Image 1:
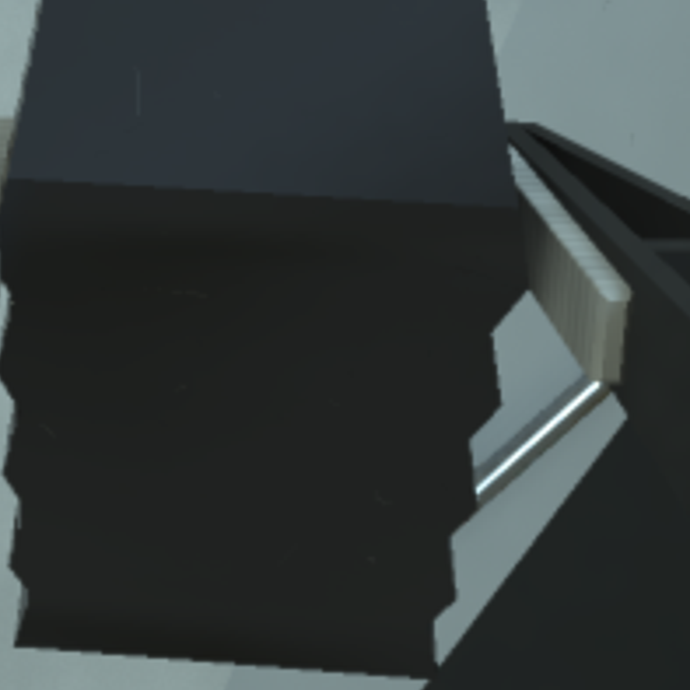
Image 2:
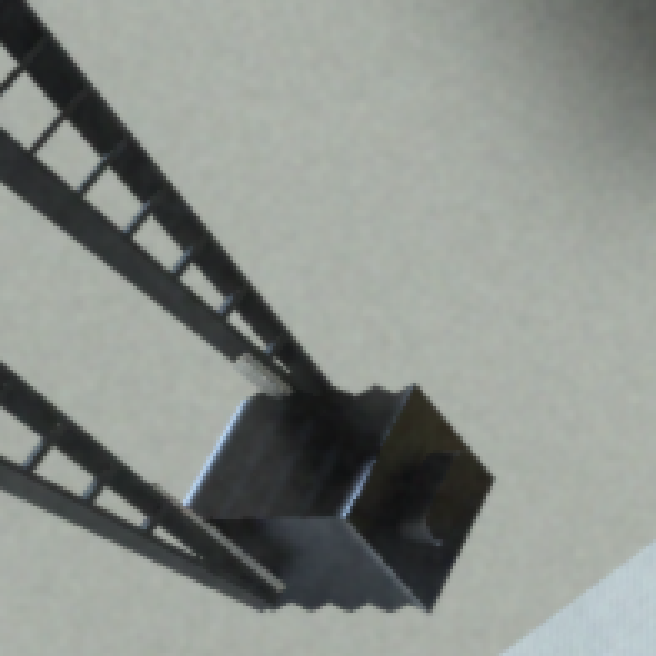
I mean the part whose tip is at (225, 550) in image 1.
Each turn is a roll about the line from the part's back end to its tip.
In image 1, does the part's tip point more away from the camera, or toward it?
away
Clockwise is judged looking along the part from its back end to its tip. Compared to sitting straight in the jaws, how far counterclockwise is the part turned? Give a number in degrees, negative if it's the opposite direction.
-5
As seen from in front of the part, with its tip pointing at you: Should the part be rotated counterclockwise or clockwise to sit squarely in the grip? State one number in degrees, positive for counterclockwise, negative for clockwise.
-5
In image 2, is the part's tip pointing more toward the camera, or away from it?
toward
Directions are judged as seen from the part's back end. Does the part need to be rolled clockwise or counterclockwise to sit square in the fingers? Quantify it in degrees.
5 deg counterclockwise
